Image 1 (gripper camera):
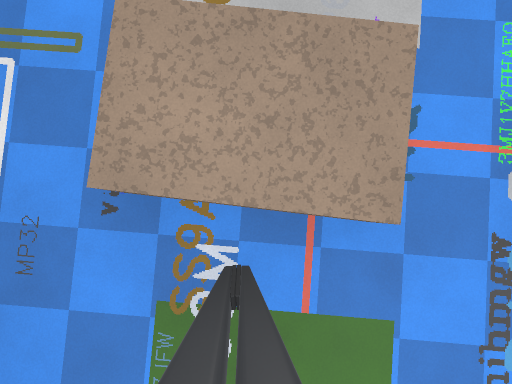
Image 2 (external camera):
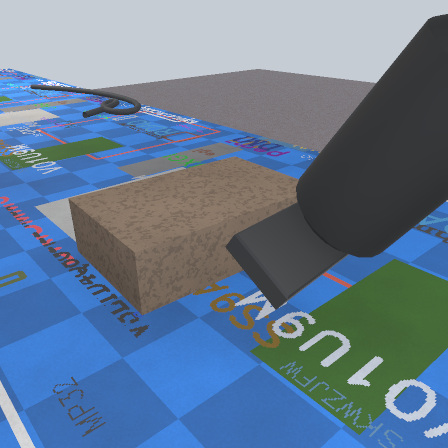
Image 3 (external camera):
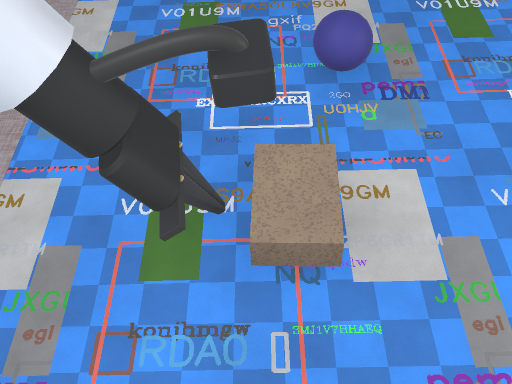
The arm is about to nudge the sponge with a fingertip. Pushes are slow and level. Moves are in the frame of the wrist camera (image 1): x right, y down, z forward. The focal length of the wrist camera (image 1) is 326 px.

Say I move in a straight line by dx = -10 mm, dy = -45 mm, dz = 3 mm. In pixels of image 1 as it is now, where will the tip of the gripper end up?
[212, 154]

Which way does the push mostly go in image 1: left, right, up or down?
up

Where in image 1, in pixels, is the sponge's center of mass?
[254, 118]

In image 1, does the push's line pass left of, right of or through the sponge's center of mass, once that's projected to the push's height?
Left of it

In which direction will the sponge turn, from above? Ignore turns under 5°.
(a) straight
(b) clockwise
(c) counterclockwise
b

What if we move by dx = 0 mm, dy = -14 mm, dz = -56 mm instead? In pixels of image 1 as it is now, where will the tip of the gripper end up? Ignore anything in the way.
[221, 271]

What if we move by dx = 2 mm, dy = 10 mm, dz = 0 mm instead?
[241, 297]

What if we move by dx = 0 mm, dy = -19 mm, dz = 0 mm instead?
[237, 220]
